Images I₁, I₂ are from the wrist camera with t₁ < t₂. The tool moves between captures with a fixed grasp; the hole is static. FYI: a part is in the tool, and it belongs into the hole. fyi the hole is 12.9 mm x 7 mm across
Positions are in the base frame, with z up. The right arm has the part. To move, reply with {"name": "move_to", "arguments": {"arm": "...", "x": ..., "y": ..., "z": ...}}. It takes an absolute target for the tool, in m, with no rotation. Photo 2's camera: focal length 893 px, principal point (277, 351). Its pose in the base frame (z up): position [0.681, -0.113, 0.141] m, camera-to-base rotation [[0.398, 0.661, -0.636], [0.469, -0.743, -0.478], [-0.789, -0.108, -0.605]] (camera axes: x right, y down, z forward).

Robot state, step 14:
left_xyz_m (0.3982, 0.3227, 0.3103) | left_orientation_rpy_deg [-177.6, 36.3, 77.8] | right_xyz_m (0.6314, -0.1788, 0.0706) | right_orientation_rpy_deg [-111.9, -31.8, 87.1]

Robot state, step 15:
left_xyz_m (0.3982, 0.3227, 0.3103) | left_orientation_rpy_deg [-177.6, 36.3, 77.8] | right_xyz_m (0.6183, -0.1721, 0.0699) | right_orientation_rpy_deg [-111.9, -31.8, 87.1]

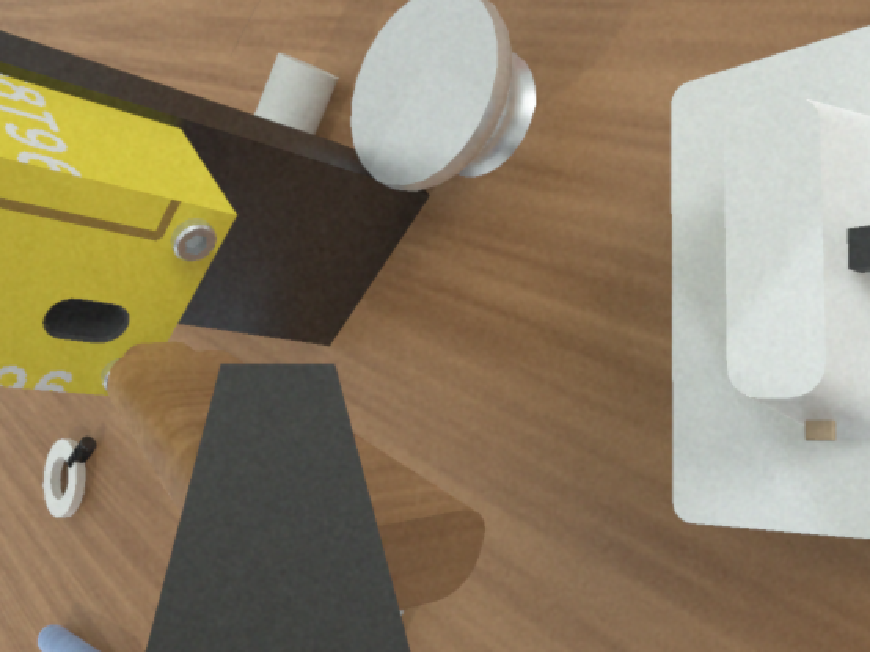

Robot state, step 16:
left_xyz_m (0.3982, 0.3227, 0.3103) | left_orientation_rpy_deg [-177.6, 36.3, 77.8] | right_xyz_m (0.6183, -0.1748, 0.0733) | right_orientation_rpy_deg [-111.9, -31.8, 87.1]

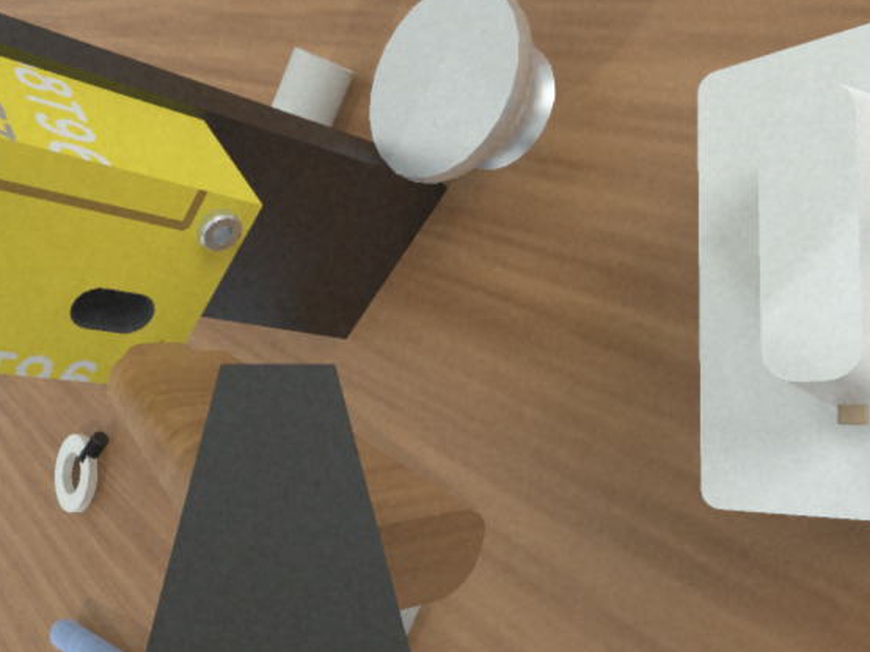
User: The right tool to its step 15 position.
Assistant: {"name": "move_to", "arguments": {"arm": "right", "x": 0.6183, "y": -0.1721, "z": 0.0699}}
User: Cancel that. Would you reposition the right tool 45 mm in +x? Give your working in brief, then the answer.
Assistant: Now at (0.6183, -0.1748, 0.0733)
Move by (0.0450, 0.0000, 0.0000)
x: 0.6183 + 0.0450 = 0.6633
y: -0.1748 + 0.0000 = -0.1748
z: 0.0733 + 0.0000 = 0.0733
Answer: {"name": "move_to", "arguments": {"arm": "right", "x": 0.6633, "y": -0.1748, "z": 0.0733}}
